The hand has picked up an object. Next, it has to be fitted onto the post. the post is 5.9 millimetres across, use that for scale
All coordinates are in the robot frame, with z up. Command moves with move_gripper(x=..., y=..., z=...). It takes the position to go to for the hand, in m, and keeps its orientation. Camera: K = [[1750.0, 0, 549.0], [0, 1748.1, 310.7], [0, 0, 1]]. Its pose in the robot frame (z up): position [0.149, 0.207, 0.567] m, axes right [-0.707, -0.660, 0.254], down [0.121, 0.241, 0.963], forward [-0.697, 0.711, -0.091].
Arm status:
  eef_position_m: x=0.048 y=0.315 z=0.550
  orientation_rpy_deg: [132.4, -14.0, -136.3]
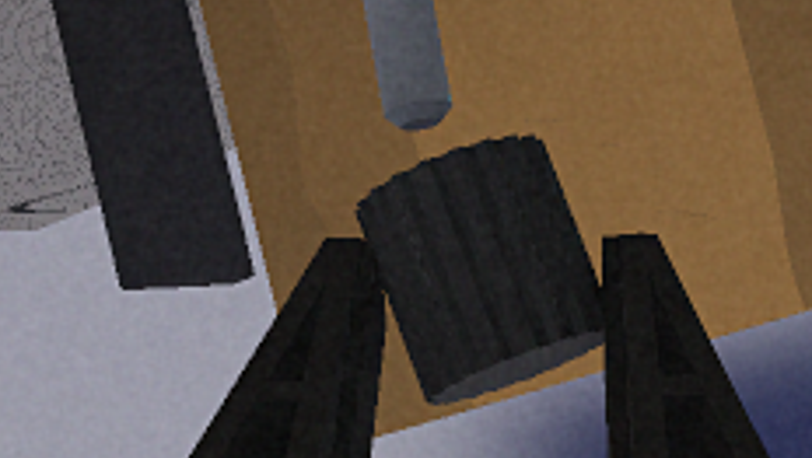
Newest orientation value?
[132.4, -14.0, -136.3]

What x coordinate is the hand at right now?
0.048 m

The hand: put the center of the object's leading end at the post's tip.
move_gripper(x=0.049, y=0.316, z=0.545)

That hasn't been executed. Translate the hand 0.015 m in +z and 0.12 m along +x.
move_gripper(x=0.168, y=0.315, z=0.565)
